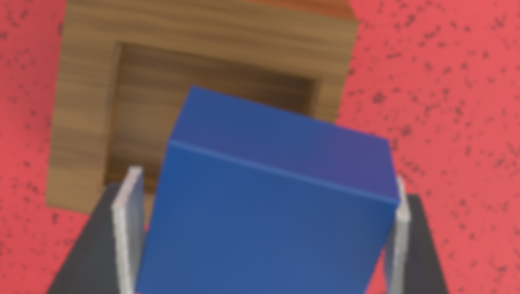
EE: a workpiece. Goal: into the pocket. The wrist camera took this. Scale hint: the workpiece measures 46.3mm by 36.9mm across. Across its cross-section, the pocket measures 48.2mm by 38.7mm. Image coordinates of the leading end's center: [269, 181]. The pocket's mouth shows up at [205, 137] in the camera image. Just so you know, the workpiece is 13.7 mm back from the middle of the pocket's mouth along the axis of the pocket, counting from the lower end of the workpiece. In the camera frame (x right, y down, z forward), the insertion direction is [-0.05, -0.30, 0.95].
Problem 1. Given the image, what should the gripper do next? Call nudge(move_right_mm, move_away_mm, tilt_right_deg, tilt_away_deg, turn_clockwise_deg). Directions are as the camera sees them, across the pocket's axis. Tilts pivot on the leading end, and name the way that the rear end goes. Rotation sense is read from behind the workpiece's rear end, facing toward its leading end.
nudge(-15.8, -5.2, 5, 0, -4)
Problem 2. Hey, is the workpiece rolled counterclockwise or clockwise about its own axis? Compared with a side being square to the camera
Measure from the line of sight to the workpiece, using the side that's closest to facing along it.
clockwise
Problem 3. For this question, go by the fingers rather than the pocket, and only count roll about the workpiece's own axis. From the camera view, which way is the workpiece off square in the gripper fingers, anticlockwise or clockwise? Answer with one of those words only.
clockwise
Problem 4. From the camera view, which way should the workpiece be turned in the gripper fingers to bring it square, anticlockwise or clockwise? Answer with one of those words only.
anticlockwise
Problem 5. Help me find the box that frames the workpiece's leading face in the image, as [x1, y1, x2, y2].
[162, 88, 384, 266]
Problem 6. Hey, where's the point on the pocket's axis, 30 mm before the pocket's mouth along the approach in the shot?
[198, 192]
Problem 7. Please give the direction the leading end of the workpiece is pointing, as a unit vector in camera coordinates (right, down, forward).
[0.03, -0.30, 0.95]
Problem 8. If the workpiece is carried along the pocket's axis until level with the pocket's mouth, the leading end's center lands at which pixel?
[268, 157]
